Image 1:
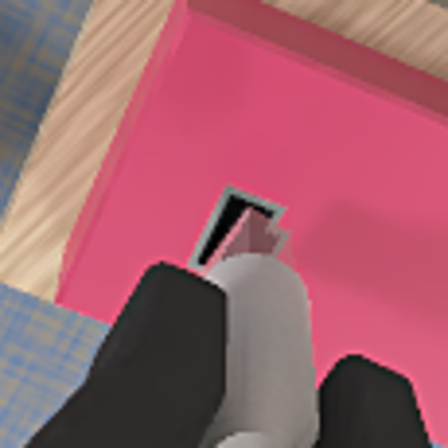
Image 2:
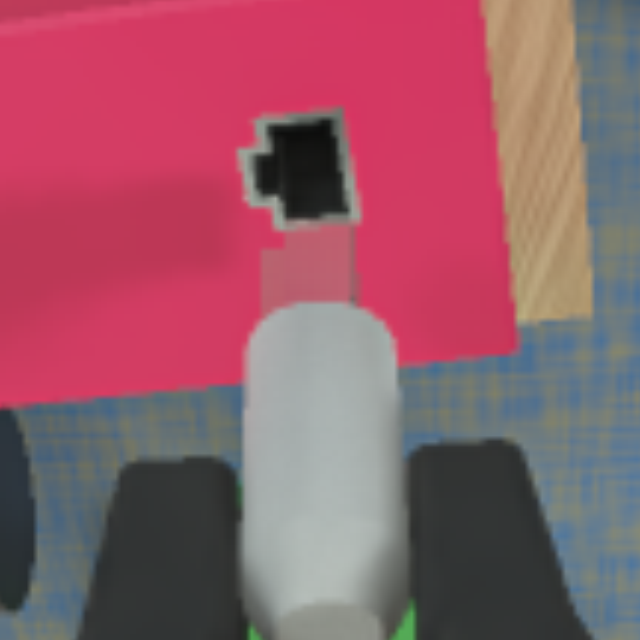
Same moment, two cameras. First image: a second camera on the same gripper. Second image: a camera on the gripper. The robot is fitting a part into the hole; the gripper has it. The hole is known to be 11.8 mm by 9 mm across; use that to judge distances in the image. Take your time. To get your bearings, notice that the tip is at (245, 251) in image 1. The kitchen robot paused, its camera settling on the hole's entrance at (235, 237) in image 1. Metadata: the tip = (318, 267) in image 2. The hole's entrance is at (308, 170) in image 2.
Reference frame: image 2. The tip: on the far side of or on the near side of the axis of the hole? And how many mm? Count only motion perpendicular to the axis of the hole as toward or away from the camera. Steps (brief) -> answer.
Image 2: tip at (318, 267), hole at (308, 170)
Image 1: tip at (245, 251), hole at (235, 237)
Let g be the gap along the axis, d the offset away from image 2's camera, and s the offset to the right in image 2
s ≈ 1.3 mm
In image 2 it looks 9.3 mm out along the axis: 0.55 g + 0.83 d - 0.01 s = 9.3
In image 1 it looks 1.9 mm out along the axis: 0.46 g - 0.71 d - 0.53 s = 1.9
Solving: g = 11.3 mm, d = 3.7 mm
=> 3.7 mm to the far side
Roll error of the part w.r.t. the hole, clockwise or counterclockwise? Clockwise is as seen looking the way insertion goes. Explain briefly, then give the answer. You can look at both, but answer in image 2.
Across its tip, its midline runs from (273, 267) to (363, 267)
Matched to the hole, that would run from (273, 273) to (363, 261)
So it's rolled about 10° clockwise
=> Clockwise
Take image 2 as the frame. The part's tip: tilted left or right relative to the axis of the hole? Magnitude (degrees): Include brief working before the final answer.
Tip at (318, 267)
30 mm back along its center line: (323, 482)
If it were straight, that would be at (313, 484)
The difference has a component of 9.7 px right
At about 12.02 px/mm, that's 9.7 / 12.02 = 0.8 mm
Its tail end leans asin(0.8 / 30) = 2° that way, so its tip points left
=> 2° left
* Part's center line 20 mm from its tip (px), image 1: (245, 329)
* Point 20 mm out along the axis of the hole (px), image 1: (239, 310)
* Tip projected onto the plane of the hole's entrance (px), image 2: (320, 201)
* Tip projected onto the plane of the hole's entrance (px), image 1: (242, 212)
